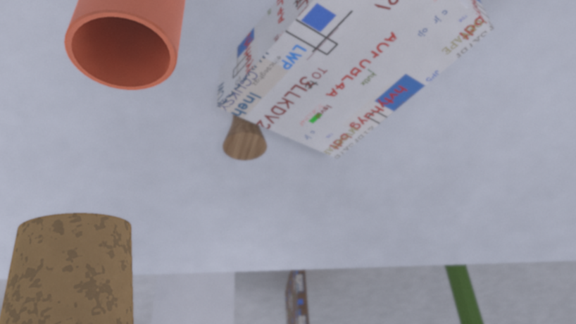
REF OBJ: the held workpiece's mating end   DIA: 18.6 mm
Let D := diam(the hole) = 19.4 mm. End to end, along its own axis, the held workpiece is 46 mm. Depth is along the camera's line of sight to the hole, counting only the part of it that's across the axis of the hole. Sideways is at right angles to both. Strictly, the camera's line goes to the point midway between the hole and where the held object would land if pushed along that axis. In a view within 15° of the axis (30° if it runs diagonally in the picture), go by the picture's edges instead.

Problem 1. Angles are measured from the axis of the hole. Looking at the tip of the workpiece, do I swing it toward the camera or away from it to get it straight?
Away

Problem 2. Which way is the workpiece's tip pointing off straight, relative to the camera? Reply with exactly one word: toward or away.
toward

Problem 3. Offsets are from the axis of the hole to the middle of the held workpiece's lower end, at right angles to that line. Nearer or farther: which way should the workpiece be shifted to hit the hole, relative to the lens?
Nearer

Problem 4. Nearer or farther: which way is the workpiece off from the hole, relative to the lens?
Farther

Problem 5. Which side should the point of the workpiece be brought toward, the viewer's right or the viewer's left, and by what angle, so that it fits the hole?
The viewer's right, 8°
